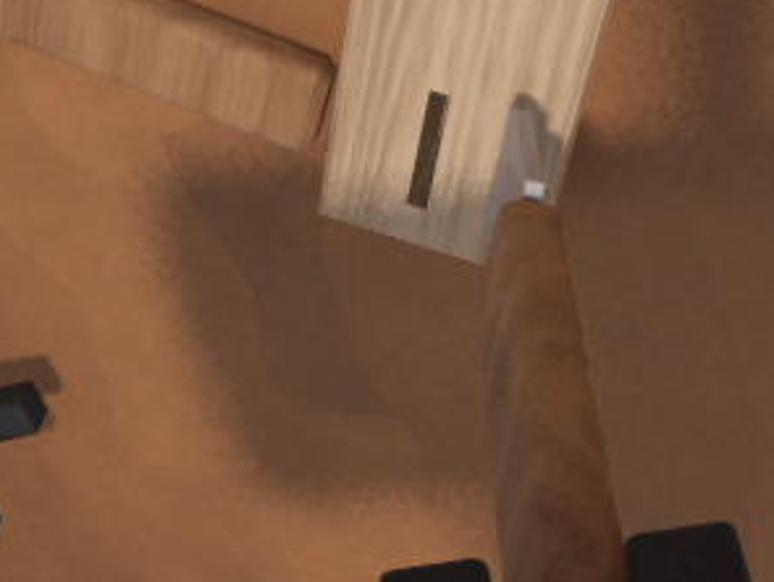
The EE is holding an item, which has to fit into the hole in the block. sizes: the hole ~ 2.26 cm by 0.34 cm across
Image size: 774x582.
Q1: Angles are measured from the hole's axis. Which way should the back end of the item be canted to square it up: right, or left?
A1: It should be canted left.
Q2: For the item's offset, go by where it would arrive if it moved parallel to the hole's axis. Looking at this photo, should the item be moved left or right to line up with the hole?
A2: It should be moved left.
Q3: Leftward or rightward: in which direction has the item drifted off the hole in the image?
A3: Rightward
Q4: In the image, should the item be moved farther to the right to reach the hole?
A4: No
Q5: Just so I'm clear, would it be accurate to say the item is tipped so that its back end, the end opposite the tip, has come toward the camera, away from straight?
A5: Yes
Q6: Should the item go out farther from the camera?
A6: Yes
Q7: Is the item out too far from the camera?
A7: No
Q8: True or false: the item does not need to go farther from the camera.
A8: False
